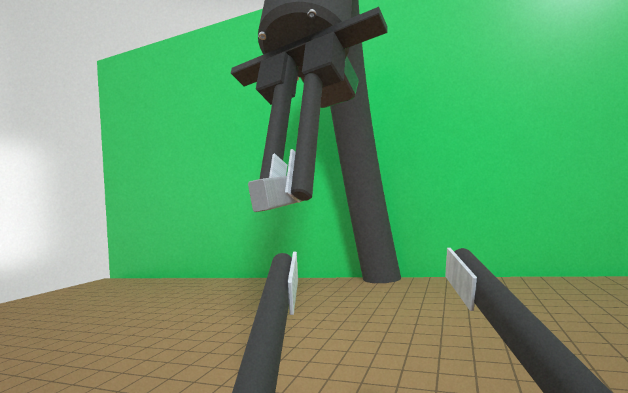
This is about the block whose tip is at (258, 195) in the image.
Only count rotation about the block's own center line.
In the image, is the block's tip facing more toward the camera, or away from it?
Toward
